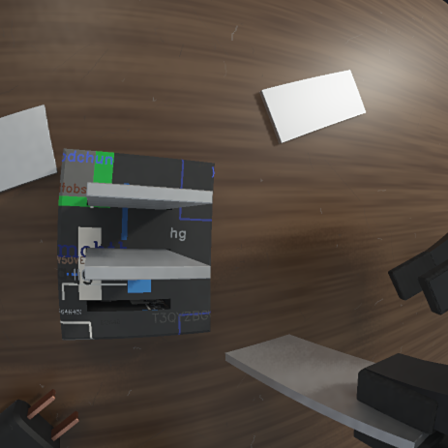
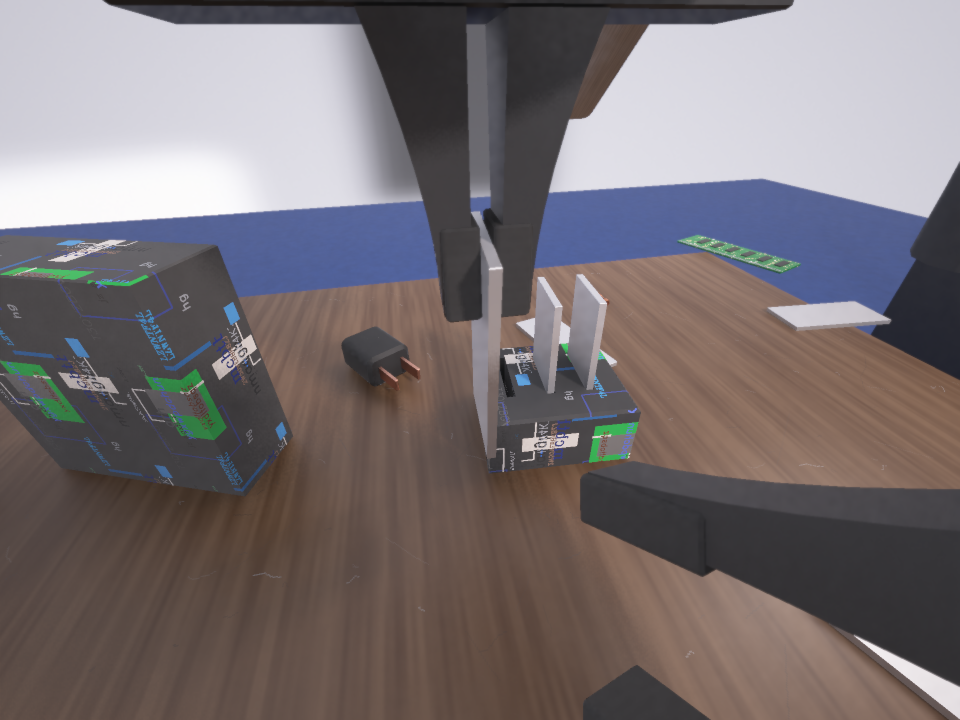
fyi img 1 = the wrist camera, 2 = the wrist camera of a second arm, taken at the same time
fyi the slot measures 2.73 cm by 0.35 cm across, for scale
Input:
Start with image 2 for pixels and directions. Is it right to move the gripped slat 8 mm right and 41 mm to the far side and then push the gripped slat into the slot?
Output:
Not yet. Swing the gripped slat's tail end 9° to the far side, pivoting on its tip. Turn it 3° clockwise, as seen from its tail end. Then make that move, and guide it straight in.
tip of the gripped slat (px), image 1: [259, 346]
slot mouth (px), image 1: [129, 305]
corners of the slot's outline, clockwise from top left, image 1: [86, 300], [170, 298], [171, 309], [87, 311]
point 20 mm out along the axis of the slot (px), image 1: [138, 323]
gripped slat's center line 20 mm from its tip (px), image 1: [301, 365]
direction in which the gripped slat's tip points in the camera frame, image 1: [-0.67, 0.01, 0.75]
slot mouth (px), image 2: [505, 376]
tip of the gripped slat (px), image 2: [483, 423]
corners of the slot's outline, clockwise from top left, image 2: [496, 358], [504, 357], [515, 396], [506, 397]
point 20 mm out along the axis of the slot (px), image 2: [506, 335]
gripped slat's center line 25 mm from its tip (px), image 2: [483, 366]
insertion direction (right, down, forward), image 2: [0.02, 0.83, 0.55]
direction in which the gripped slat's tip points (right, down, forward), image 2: [0.00, 0.74, 0.67]
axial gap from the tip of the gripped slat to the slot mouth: 12 mm
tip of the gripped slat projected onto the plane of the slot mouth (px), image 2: [484, 450]
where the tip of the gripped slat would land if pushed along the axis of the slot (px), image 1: [242, 335]
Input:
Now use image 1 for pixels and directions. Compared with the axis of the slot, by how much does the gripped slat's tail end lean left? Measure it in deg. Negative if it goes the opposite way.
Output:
-9
